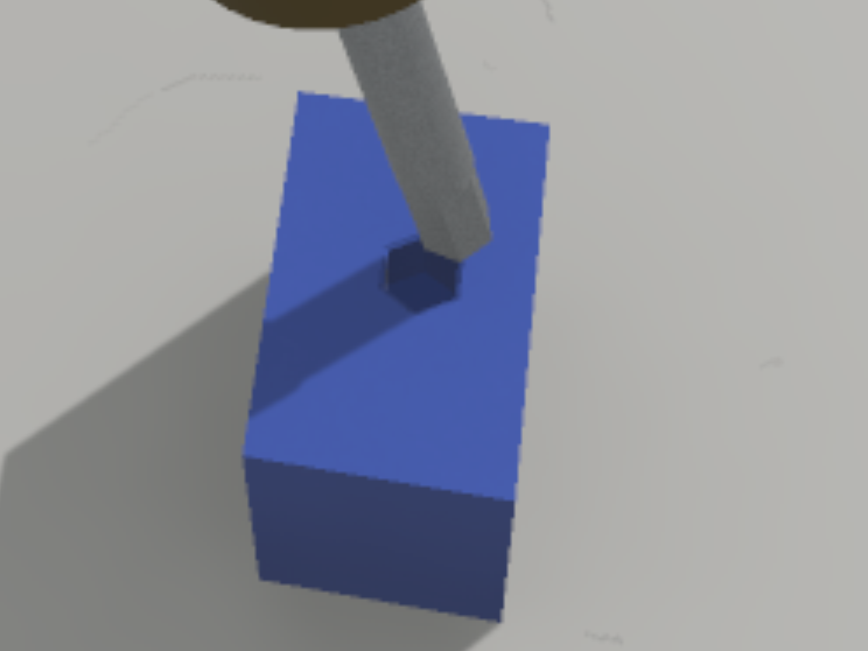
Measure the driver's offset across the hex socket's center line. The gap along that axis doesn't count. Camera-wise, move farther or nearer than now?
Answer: Nearer
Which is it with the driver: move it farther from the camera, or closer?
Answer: Move it closer to the camera, 2.2 mm.
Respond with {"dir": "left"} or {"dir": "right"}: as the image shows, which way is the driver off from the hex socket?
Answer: {"dir": "right"}
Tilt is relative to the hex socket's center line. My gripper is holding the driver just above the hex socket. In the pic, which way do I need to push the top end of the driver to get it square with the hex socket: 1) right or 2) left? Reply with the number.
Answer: 1
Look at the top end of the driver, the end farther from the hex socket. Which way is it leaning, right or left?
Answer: Left
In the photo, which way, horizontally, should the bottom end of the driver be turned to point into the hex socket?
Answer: Left
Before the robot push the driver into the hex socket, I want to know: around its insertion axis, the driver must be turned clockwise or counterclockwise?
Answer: Clockwise
